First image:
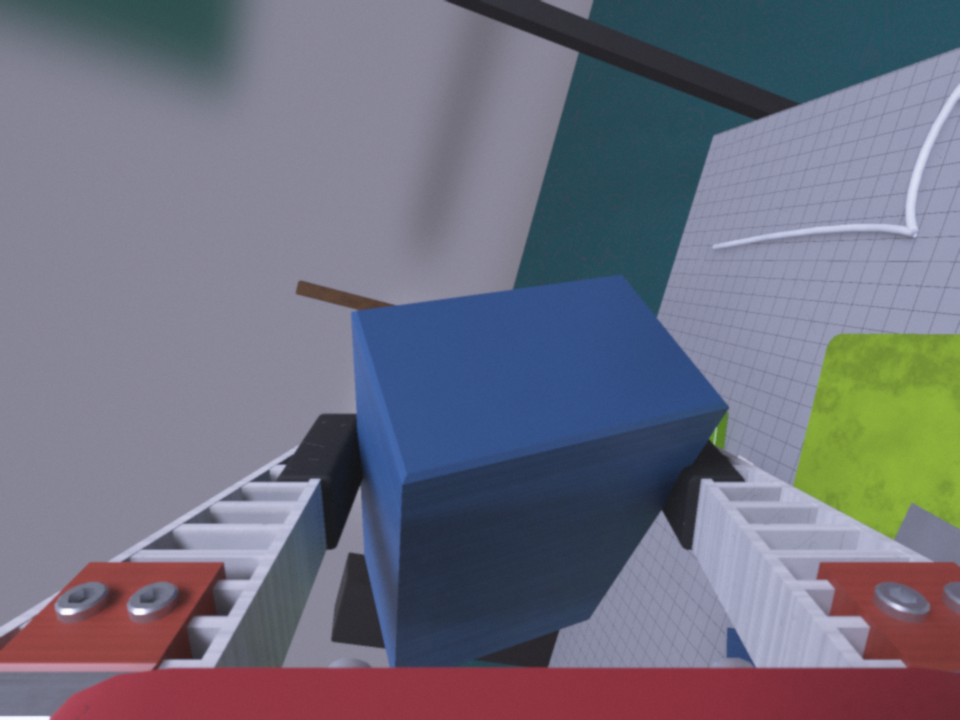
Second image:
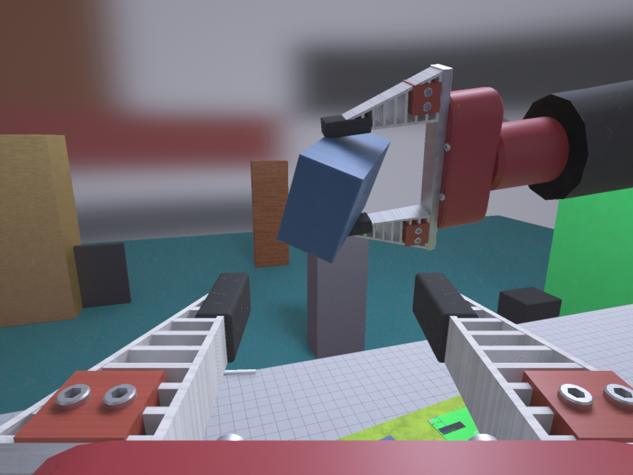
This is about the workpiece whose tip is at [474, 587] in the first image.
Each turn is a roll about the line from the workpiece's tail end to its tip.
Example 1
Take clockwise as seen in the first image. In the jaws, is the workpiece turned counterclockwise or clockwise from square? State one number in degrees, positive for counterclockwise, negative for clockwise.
19

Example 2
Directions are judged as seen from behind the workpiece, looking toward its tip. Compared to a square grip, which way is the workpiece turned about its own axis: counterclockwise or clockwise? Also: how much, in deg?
counterclockwise, 19°
